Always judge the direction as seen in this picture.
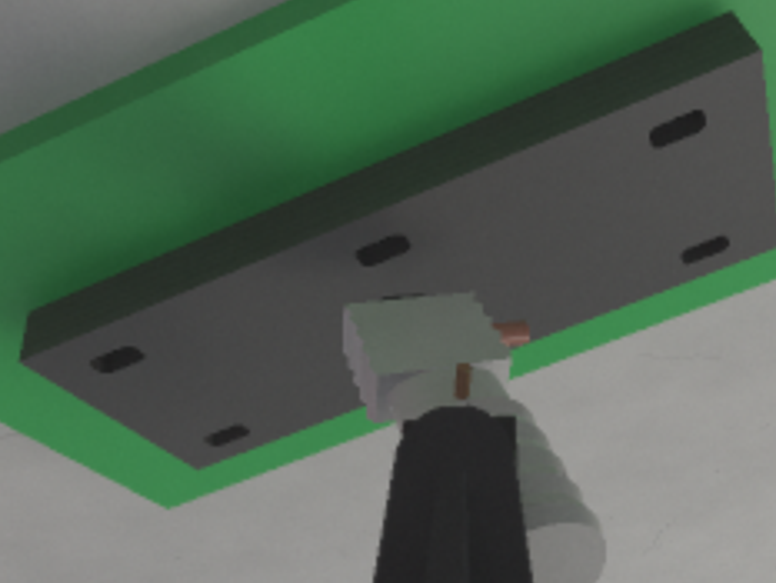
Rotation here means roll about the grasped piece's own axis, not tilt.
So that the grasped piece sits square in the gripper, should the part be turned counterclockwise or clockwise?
counterclockwise
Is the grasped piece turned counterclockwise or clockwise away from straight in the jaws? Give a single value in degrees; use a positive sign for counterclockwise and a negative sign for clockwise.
-24
